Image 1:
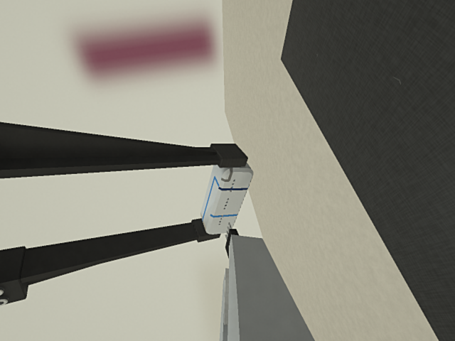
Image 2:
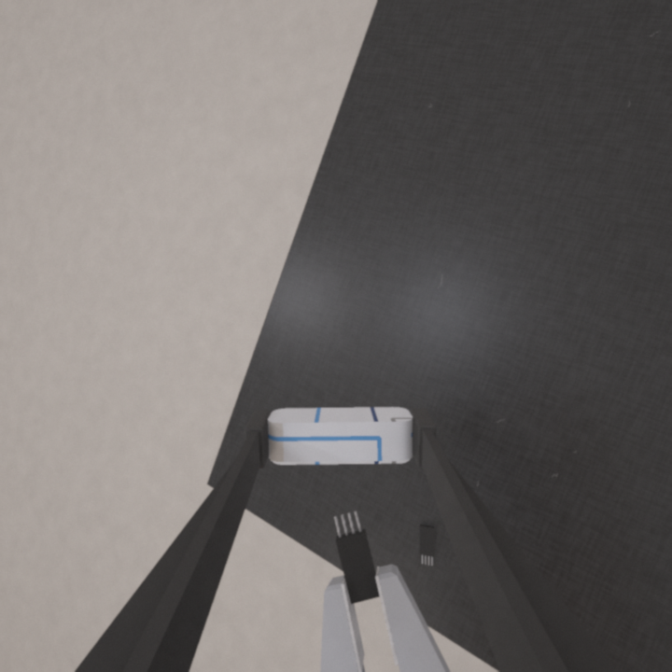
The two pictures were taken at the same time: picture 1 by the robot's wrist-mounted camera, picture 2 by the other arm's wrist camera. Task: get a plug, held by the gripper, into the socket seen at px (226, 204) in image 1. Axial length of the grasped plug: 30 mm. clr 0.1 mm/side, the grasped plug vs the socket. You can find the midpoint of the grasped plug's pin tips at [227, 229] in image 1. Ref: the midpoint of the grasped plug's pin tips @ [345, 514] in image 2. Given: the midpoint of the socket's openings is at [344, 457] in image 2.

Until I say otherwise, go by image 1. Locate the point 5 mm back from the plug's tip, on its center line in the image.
[229, 235]

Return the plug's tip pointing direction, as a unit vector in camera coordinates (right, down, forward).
[-0.22, -0.37, 0.90]

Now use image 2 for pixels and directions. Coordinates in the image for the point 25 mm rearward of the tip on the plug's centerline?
[362, 584]

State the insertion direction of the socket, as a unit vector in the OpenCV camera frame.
[-0.01, -1.00, -0.06]

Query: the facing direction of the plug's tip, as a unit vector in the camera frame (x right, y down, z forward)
[-0.25, -0.96, 0.11]

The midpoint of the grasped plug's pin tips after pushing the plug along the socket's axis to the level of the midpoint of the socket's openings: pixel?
[344, 464]

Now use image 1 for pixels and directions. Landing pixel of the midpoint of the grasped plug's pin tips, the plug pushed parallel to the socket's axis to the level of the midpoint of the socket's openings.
[216, 204]

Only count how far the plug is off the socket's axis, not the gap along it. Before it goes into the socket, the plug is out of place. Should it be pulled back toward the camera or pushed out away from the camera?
Pushed out

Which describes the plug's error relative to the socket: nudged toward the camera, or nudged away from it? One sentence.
It's nudged toward the camera.

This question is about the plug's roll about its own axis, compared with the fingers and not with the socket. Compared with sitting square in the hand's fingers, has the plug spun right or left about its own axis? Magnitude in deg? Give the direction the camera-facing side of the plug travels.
right, 4°

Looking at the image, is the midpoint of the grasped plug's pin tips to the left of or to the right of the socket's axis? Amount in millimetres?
left, 5.3 mm

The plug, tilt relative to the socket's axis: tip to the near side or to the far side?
far side

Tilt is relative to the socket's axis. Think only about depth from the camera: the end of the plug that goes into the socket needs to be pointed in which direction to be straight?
Toward the camera

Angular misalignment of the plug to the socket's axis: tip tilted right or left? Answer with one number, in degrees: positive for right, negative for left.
1

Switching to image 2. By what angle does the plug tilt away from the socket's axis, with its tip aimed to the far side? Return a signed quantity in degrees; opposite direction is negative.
10
